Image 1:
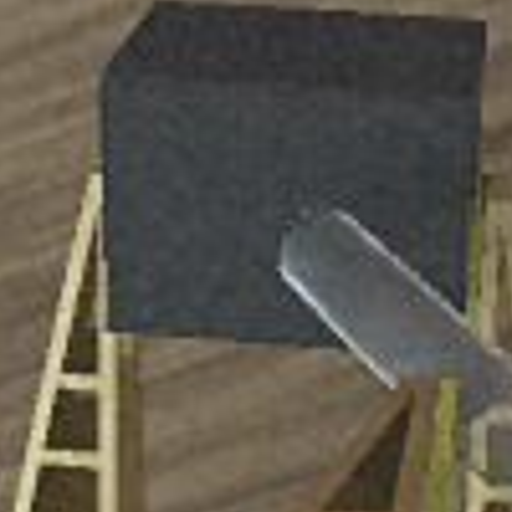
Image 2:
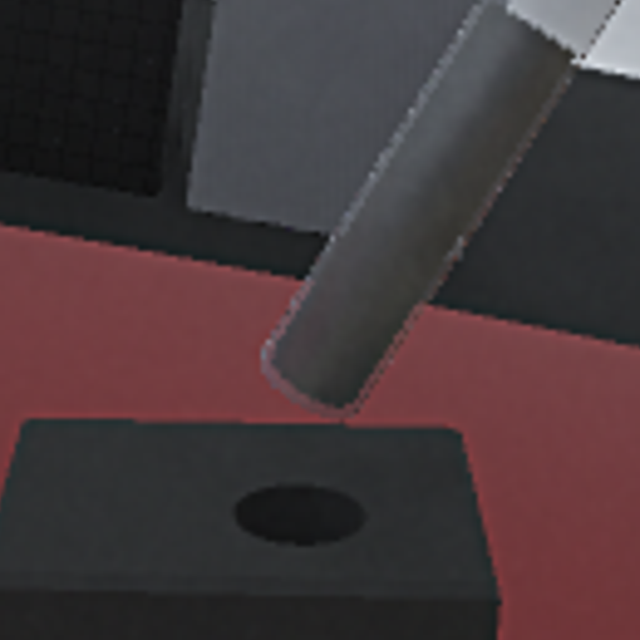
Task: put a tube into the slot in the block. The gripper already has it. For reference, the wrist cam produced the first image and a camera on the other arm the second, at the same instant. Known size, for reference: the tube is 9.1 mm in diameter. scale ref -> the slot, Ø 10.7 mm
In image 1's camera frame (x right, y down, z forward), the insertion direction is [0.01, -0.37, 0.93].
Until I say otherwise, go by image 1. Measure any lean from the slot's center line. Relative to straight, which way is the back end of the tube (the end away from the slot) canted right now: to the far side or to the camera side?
Camera side
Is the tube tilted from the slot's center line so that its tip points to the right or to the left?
Left
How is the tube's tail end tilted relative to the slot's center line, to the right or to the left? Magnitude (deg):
Right, 27.0°
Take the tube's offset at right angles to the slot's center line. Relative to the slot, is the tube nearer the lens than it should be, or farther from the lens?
Nearer
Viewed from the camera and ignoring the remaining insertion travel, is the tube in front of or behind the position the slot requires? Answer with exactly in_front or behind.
in_front
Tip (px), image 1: (316, 247)
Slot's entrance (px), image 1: (324, 256)
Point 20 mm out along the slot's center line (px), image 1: (299, 339)
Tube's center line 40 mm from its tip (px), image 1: (491, 413)
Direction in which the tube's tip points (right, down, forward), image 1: [-0.47, -0.33, 0.82]
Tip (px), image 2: (304, 390)
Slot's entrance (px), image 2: (299, 514)
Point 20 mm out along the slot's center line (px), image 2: (308, 277)
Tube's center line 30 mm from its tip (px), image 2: (503, 74)
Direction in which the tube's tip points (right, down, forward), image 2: [-0.50, 0.79, 0.36]
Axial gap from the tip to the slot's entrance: 8.7 mm
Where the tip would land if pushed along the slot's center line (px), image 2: (300, 487)
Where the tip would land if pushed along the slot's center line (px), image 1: (327, 214)
